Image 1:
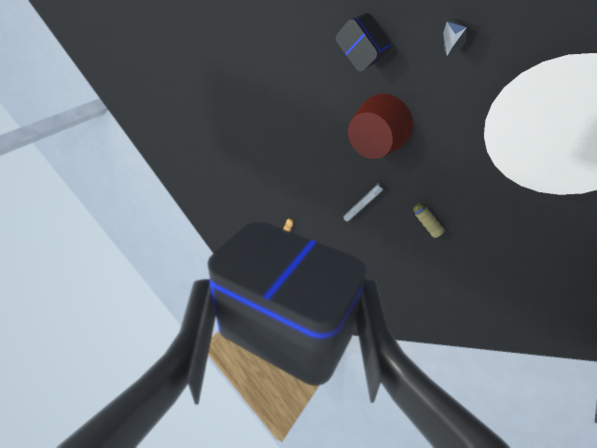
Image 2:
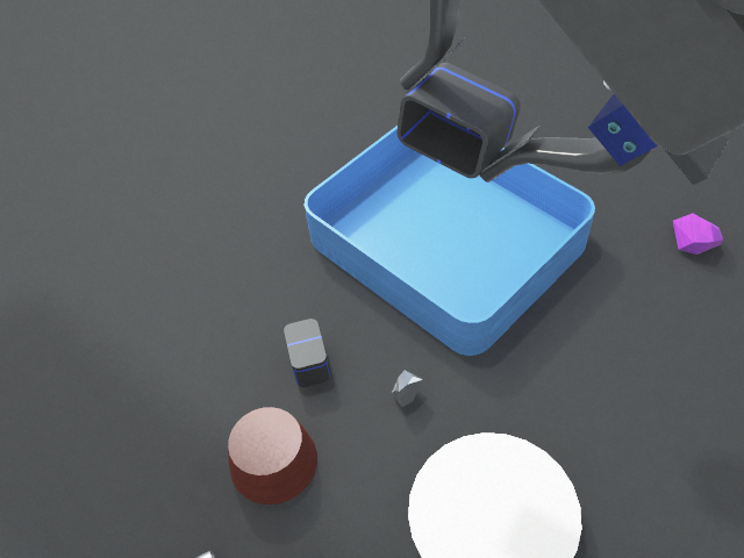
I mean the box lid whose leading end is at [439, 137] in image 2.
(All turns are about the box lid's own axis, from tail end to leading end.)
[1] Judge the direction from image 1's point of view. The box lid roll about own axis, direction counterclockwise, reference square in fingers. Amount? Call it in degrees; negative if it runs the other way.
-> -31

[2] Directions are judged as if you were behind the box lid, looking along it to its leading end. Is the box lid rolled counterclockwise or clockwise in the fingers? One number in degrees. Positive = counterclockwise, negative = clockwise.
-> -31

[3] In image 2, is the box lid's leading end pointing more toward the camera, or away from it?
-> Toward

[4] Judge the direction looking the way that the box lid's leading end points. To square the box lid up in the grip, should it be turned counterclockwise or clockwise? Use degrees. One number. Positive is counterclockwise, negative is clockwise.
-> 31

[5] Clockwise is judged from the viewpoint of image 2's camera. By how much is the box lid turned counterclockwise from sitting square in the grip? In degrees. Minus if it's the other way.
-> 31
